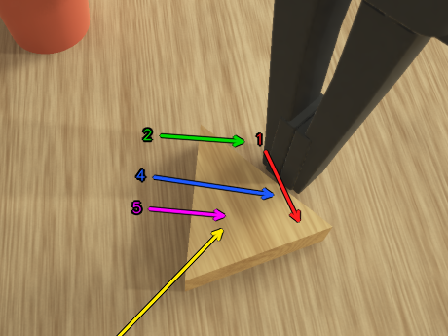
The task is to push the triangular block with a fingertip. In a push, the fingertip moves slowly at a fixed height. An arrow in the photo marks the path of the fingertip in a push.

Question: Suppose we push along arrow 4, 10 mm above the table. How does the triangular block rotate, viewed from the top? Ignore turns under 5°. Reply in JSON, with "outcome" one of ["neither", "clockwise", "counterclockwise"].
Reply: {"outcome": "clockwise"}
